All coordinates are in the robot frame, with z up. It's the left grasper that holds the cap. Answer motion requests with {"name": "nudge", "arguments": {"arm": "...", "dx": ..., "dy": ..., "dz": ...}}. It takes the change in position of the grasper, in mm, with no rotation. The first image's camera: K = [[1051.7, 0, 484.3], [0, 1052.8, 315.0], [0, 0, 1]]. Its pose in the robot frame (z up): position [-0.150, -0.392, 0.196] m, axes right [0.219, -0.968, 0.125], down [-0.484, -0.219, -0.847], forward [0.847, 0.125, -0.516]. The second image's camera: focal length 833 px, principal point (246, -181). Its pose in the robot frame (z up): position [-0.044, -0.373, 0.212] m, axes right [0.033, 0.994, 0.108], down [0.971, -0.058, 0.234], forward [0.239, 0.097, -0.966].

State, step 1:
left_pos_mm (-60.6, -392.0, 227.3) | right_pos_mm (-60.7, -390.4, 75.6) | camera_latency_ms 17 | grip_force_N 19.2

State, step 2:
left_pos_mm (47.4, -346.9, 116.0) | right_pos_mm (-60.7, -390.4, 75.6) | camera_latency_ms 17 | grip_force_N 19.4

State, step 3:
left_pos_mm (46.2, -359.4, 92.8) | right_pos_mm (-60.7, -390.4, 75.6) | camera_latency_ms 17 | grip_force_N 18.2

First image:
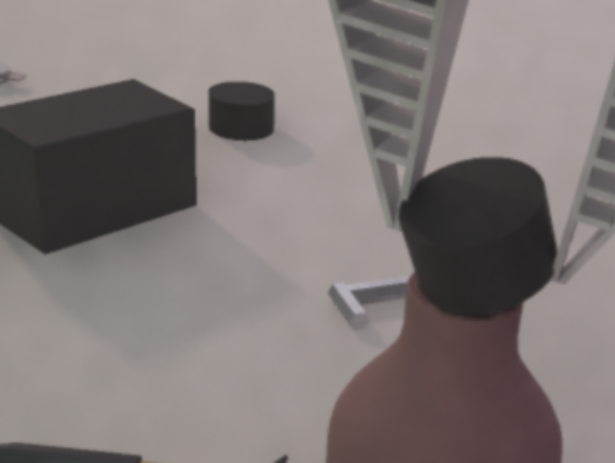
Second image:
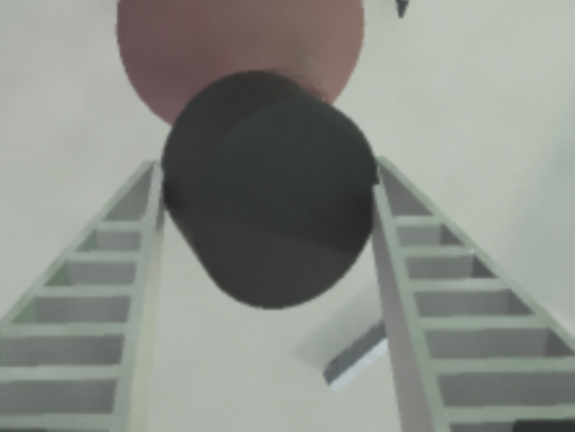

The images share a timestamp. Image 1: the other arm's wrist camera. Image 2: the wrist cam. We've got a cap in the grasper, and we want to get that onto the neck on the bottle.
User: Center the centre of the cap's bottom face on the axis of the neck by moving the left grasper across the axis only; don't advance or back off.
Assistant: {"name": "nudge", "arguments": {"arm": "left", "dx": -0.8, "dy": 3.9, "dz": 0.0}}
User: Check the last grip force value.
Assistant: 18.2 N
